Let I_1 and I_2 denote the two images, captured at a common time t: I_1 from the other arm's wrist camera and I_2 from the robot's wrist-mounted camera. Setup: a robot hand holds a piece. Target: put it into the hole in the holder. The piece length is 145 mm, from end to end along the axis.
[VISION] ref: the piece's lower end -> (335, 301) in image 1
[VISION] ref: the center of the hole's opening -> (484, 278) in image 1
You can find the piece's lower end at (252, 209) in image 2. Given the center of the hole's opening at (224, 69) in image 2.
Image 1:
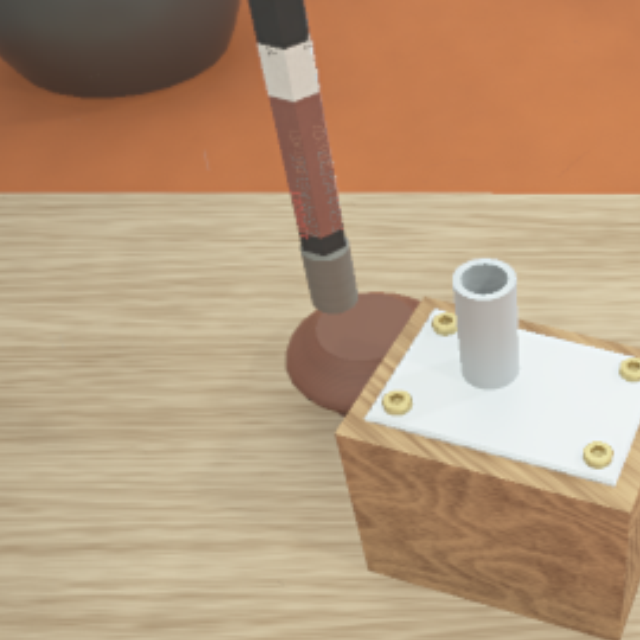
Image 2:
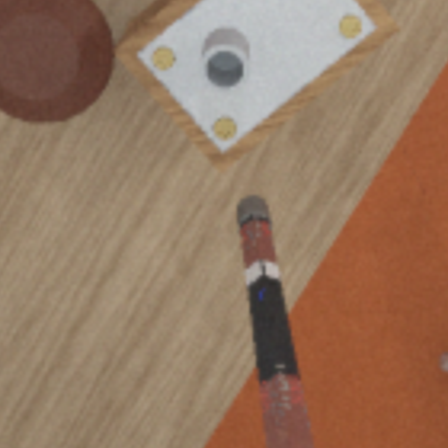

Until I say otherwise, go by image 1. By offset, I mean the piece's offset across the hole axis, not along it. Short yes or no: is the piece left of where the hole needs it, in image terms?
Yes
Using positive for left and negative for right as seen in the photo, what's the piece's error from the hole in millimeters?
+28.9 mm
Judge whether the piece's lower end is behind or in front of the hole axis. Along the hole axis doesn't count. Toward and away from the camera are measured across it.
in front
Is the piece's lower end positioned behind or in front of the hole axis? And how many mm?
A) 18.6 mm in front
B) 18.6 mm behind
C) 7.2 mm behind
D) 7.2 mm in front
A
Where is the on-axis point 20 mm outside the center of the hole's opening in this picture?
(478, 199)
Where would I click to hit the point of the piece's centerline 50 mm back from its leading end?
(286, 51)
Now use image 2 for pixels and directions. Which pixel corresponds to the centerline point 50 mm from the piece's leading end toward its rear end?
(264, 287)
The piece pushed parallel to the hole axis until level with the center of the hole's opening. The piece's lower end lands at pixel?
(251, 192)
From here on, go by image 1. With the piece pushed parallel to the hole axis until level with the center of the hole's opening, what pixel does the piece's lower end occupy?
(347, 356)
